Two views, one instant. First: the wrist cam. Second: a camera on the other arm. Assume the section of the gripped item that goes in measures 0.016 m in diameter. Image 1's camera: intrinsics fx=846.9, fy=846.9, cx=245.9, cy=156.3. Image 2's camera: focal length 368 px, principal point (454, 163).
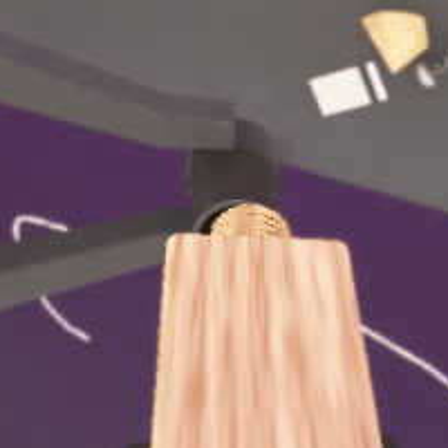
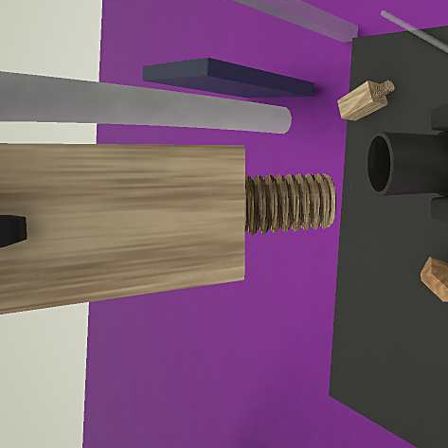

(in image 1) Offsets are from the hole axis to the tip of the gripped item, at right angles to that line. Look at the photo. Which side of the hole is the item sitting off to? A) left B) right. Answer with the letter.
B

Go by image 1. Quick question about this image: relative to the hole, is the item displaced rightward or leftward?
It's displaced rightward.

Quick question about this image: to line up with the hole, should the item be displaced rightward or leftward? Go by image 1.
It should be displaced leftward.

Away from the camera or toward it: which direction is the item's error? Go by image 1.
Toward the camera.

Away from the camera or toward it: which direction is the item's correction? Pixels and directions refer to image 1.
Away from the camera.
